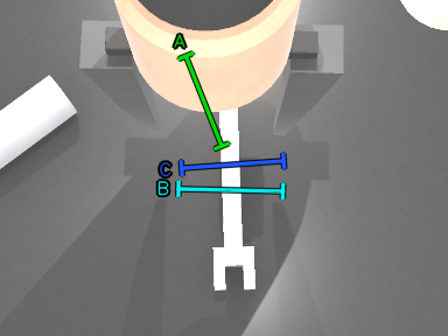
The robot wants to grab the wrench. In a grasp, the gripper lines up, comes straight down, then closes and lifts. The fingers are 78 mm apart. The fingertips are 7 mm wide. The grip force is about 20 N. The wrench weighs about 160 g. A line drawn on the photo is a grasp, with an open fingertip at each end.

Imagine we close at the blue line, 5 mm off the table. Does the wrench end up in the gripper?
Yes.
